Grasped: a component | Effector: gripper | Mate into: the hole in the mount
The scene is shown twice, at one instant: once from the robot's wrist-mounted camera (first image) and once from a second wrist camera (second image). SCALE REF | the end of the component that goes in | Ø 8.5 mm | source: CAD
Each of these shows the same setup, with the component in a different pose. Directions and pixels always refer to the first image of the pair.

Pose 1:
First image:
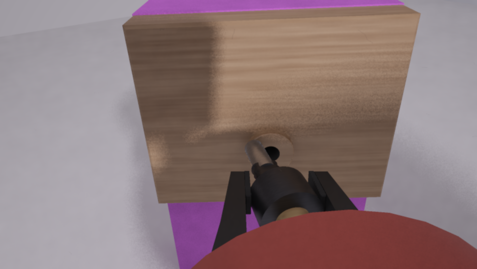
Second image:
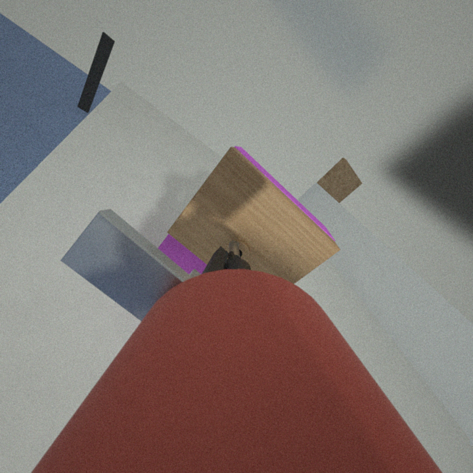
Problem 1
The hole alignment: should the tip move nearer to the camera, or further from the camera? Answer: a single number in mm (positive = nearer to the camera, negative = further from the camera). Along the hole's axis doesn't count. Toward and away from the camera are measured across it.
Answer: -5.7
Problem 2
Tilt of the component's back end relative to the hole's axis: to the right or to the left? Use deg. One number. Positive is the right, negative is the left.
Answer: +13.9
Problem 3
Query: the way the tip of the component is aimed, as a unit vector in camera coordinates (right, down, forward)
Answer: [-0.24, -0.47, 0.85]

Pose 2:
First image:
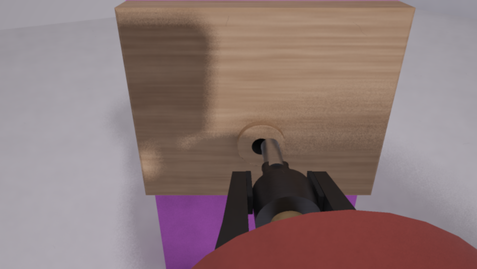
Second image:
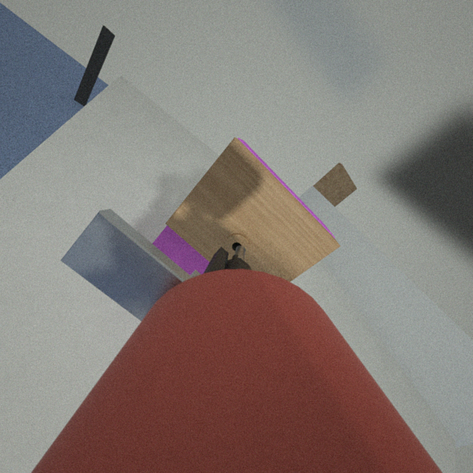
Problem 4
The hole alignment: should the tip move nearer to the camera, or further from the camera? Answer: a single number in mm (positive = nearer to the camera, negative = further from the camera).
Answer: -0.3
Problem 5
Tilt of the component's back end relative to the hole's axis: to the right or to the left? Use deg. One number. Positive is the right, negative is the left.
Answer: +2.9
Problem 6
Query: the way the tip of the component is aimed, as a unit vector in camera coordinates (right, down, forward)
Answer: [-0.05, -0.50, 0.86]

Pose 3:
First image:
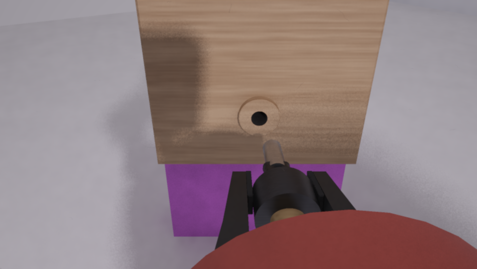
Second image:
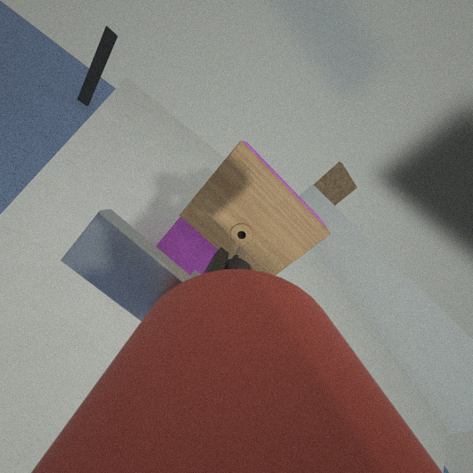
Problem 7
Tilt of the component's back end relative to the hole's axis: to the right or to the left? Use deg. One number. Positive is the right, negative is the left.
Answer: +2.0
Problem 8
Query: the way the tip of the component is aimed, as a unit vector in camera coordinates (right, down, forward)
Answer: [-0.03, -0.47, 0.88]

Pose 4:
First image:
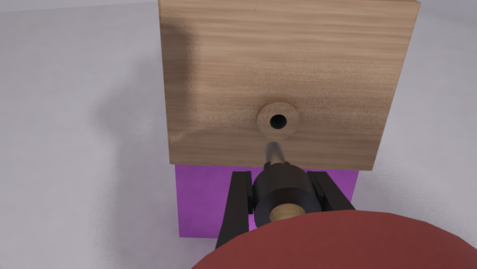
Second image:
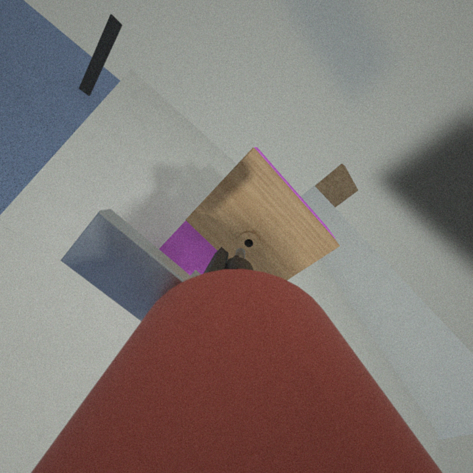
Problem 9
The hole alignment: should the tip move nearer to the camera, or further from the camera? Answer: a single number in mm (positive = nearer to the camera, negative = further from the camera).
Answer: +0.6
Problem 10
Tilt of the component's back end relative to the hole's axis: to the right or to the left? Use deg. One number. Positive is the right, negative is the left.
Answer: +1.8
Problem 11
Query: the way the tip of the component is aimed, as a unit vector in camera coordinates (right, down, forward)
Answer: [-0.01, -0.42, 0.91]
